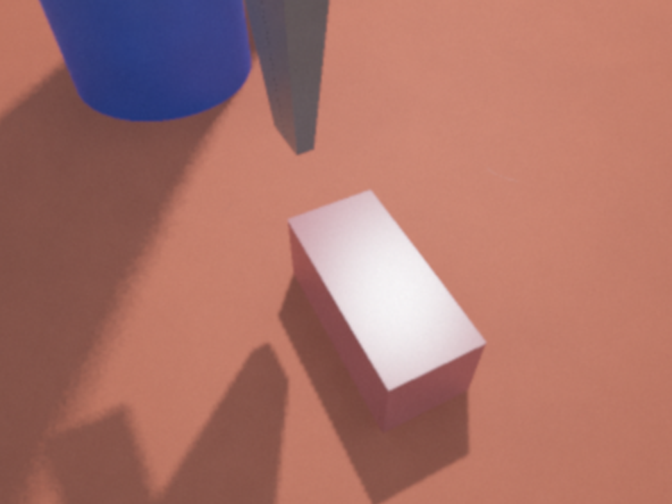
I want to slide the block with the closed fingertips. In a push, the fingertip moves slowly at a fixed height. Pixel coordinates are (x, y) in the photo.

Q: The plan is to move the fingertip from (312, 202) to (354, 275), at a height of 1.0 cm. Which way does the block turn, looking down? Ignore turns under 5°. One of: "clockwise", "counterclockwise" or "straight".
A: straight

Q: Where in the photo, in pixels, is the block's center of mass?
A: (376, 302)
